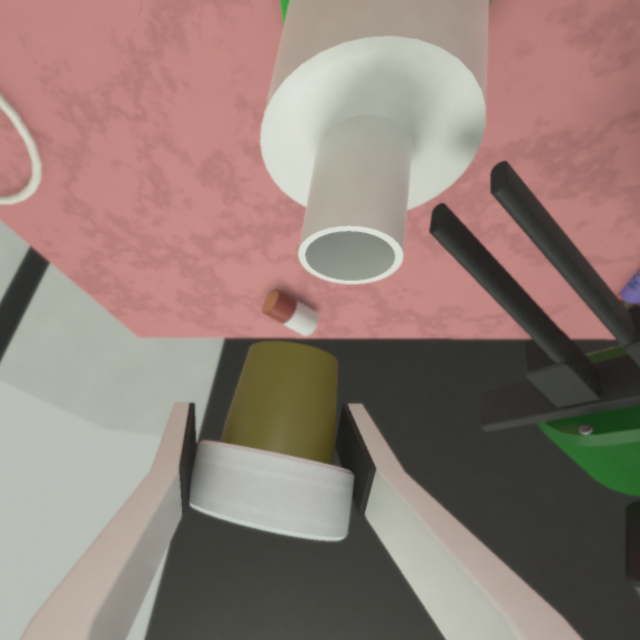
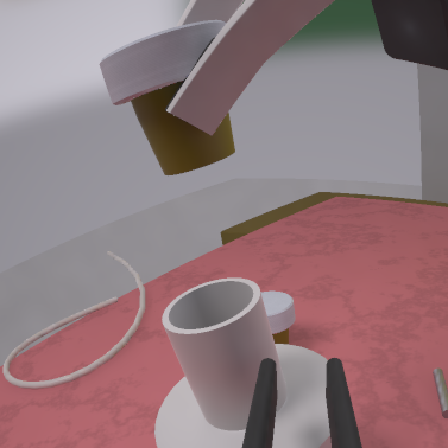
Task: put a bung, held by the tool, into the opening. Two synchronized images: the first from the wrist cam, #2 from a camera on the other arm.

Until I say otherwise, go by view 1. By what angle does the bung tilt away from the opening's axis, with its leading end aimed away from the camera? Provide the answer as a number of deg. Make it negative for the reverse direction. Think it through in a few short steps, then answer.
If it were straight, the bung would be seen about 71° from end-on
It's seen about 73° from end-on
Its back end leans 73 - 71 = 2° away from the camera, so its leading end points toward the camera
Answer: -2
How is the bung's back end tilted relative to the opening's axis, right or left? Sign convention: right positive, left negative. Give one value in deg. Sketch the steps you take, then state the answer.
Leading end at [292, 356]
30 mm back along its center line: [273, 462]
If it were straight, that would be at [275, 462]
The difference has a component of 1.8 px left
At about 3.76 px/mm, that's 1.8 / 3.76 = 0.5 mm
Its back end leans asin(0.5 / 30) = 1° that way, so its leading end points right
Answer: -1
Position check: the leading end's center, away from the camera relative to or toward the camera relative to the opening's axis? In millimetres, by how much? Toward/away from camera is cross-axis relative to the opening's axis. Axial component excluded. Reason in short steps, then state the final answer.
View 1: leading end at [292, 356], opening at [348, 258]
View 2: leading end at [199, 161], opening at [210, 303]
Let g be the gap along the axis, d the offset away from view 1's camera, and s the offset to the right in view 1
s ≈ -12.7 mm
In view 1 it looks 27.9 mm out along the axis: 0.84 g + 0.54 d + 0.03 s = 27.9
In view 2 it looks 11.2 mm across the axis (right is positive): -0.94 d + 0.34 s = 11.2
Solving: g = 44.3 mm, d = -16.5 mm
Answer: toward, 16.5 mm
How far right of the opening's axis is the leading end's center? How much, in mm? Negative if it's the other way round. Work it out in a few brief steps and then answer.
Leading end at [292, 356], opening at [348, 258]
Gap along the axis ≈ 44.4 mm
Pushed straight in, it lands at [314, 225]
Its miss has a component of 38.9 px left
Scale that way ≈ 3.06 px/mm
Offset = 38.9 / 3.06 = 12.7 mm
Answer: -12.7
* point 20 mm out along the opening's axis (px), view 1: [341, 309]
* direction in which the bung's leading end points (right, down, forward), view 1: [0.20, -0.95, 0.23]
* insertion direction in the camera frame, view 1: [0.19, -0.94, 0.27]
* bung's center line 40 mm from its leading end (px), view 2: [165, 52]
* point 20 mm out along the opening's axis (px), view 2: [192, 251]
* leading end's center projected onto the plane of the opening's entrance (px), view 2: [231, 273]
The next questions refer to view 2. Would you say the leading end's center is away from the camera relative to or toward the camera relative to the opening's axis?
away
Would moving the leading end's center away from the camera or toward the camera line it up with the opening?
toward
